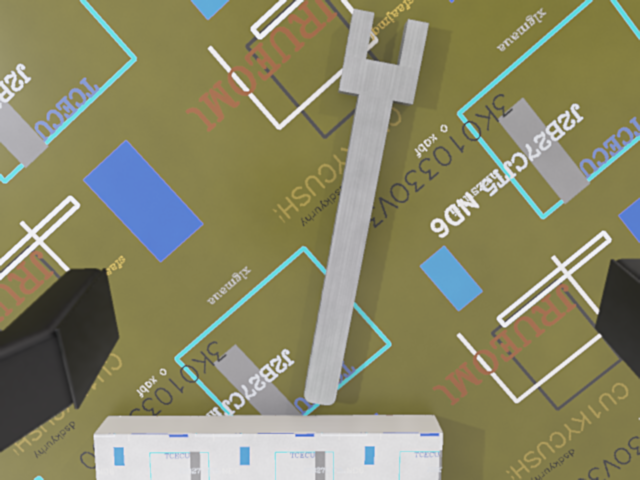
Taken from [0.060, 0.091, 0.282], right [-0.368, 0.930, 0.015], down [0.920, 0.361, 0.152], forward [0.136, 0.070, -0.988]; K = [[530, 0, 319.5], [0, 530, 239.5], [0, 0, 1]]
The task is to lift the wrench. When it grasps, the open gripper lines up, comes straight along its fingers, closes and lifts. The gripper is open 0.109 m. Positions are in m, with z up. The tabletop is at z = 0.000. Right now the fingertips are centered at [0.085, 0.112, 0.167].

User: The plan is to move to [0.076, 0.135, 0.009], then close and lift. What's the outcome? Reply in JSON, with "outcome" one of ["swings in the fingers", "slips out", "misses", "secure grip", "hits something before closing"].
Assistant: {"outcome": "secure grip"}

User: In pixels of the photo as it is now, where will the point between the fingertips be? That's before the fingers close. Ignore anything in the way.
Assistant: [378, 219]

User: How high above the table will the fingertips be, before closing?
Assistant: 0.009 m
